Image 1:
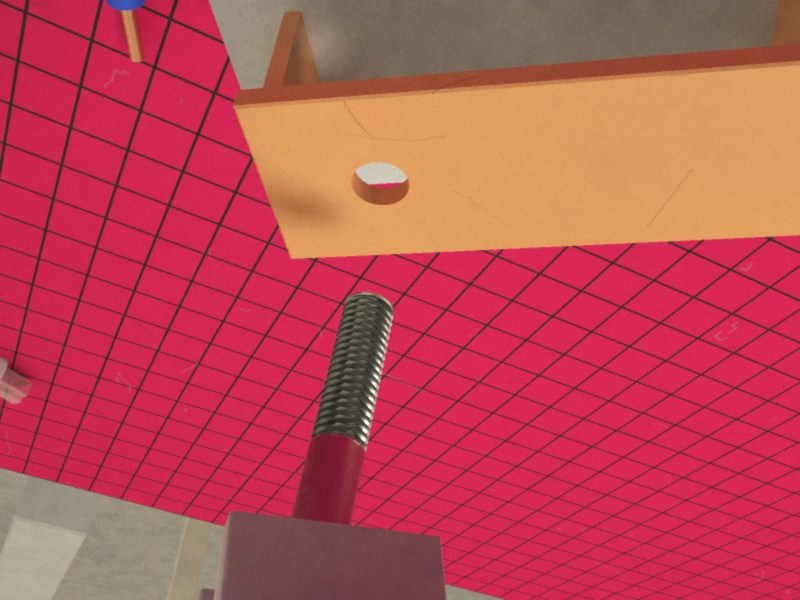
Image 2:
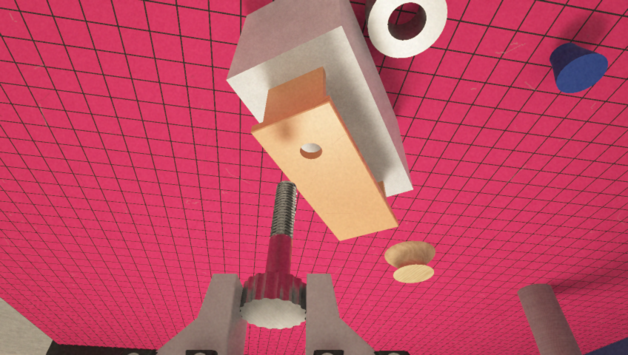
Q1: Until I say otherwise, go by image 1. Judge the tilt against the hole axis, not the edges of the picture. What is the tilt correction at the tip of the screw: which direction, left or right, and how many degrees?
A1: Left, 4.5°
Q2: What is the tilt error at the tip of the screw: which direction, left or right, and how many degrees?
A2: Right, 4.5°
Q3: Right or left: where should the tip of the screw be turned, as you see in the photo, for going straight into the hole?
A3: left
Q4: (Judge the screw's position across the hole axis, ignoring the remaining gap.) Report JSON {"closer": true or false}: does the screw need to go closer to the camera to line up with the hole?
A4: {"closer": true}
